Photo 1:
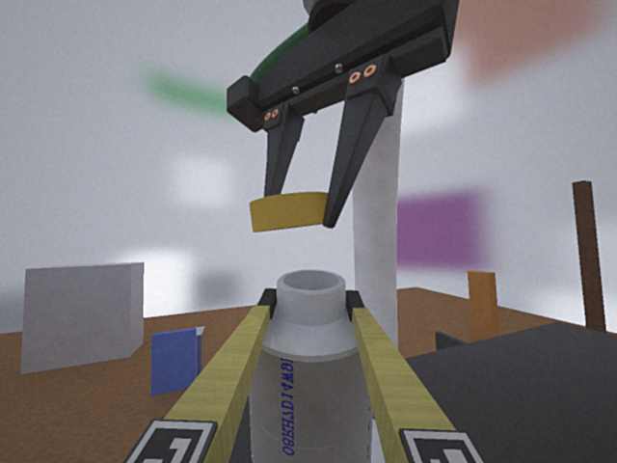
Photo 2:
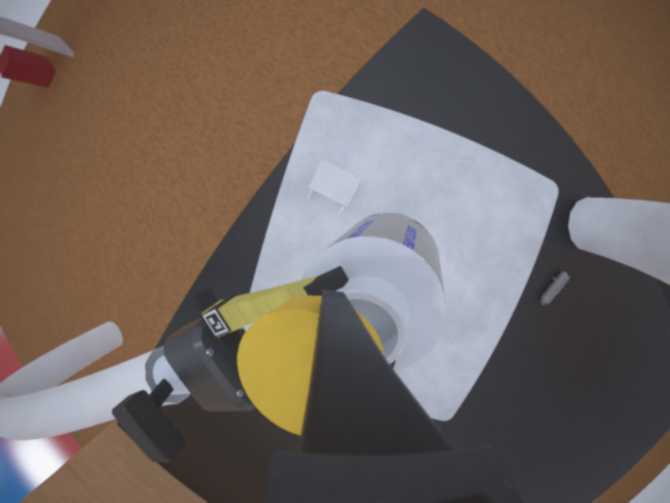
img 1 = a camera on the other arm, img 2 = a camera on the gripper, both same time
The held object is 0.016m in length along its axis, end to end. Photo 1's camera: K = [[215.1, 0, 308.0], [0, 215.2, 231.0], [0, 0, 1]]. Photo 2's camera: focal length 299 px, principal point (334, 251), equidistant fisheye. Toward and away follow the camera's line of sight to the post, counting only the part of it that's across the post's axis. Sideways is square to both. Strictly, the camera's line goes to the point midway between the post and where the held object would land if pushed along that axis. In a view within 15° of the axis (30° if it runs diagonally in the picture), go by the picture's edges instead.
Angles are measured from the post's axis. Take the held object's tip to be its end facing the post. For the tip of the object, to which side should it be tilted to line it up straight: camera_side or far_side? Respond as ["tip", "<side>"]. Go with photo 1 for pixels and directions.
["tip", "far_side"]
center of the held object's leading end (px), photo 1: (293, 227)
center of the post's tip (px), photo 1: (311, 279)
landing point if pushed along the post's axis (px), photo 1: (294, 280)
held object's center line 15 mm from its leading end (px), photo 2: (303, 379)
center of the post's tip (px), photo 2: (359, 333)

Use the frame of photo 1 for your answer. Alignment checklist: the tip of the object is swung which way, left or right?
right

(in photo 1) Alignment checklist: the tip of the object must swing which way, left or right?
left
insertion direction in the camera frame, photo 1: [0.00, 0.99, 0.12]
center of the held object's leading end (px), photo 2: (318, 358)

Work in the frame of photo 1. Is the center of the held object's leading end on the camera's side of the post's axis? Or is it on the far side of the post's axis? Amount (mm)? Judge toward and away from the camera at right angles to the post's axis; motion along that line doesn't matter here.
camera's side, 2.4 mm

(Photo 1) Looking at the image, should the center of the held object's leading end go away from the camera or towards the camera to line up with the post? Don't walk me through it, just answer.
away
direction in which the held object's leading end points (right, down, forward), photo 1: [0.13, 0.99, 0.01]
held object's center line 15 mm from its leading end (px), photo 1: (290, 201)
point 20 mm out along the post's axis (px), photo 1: (311, 246)
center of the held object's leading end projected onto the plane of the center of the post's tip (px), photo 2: (343, 317)
